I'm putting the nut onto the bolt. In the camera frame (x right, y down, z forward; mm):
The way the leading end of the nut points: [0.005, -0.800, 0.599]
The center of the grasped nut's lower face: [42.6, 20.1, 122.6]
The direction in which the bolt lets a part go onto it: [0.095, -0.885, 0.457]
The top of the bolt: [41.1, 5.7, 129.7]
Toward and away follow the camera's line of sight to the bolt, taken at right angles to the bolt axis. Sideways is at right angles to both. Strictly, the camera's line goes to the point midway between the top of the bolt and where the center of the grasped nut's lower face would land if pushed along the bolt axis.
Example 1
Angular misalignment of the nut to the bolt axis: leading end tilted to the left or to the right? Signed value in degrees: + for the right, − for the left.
-8

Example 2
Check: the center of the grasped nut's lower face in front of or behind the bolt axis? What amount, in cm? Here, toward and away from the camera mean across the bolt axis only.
Behind, 0.12 cm

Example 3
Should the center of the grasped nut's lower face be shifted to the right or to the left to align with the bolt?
Left

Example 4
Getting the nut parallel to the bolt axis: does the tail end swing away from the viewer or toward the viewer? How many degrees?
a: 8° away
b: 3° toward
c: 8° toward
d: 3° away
a
